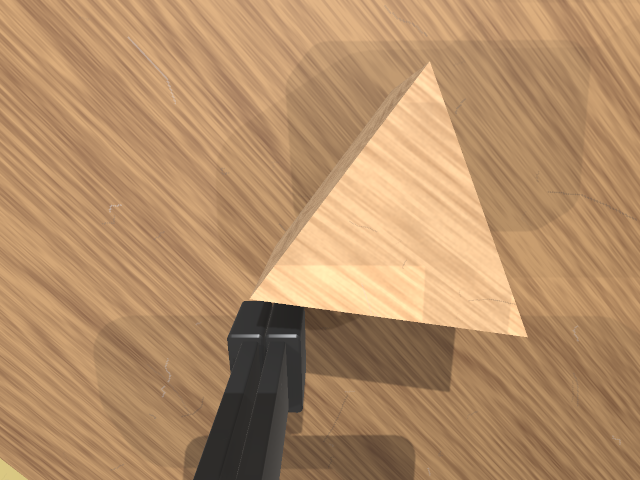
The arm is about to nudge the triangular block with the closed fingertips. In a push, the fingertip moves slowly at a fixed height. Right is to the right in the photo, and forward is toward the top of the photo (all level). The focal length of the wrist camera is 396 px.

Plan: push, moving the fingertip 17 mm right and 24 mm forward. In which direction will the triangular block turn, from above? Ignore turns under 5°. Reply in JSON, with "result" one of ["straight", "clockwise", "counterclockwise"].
{"result": "clockwise"}

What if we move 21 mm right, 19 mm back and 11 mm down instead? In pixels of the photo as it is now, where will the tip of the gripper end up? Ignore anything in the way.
[348, 376]

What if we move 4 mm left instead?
[262, 336]

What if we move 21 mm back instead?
[276, 402]

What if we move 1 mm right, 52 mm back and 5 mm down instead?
[286, 476]
